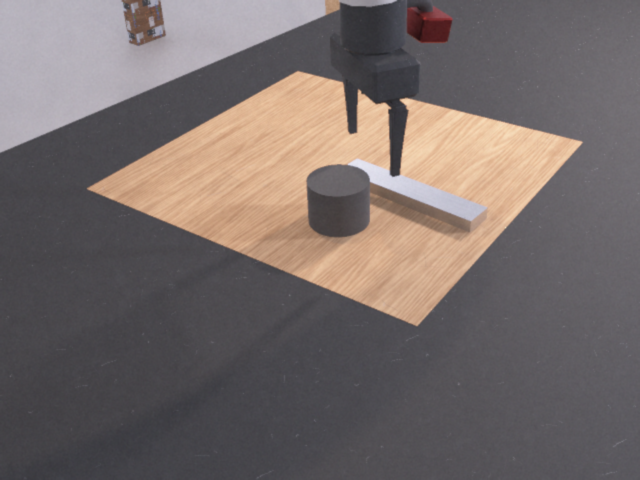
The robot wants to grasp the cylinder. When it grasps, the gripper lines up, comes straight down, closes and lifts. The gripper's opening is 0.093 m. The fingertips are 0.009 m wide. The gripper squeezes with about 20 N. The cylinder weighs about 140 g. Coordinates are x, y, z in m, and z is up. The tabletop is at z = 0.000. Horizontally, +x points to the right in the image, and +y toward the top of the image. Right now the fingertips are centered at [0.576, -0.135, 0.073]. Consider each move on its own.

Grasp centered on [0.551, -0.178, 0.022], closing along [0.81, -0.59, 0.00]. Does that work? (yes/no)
no

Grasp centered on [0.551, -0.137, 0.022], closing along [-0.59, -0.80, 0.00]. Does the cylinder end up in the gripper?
Yes

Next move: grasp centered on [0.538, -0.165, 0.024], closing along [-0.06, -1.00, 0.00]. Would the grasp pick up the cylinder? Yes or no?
No

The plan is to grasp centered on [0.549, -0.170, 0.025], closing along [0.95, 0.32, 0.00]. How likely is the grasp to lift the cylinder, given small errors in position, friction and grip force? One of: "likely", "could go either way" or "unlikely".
unlikely

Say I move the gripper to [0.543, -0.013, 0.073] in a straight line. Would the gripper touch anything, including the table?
No.

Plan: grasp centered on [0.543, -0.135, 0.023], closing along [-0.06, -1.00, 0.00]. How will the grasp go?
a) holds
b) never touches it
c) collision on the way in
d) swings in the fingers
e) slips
a

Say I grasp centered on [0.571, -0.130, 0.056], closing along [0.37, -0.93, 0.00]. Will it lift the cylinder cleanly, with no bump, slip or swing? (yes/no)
no

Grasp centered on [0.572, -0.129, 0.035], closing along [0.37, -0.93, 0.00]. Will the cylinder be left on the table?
Yes

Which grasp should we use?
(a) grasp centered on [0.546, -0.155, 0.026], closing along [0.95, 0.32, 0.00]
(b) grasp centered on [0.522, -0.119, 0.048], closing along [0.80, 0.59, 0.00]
(a)

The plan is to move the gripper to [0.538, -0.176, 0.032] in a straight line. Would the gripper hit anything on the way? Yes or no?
Yes

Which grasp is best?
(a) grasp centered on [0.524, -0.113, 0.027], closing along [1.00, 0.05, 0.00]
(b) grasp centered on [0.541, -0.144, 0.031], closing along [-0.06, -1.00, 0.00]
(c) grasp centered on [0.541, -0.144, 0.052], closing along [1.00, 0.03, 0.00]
(b)

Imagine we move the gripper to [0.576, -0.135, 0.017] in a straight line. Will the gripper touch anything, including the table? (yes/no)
no
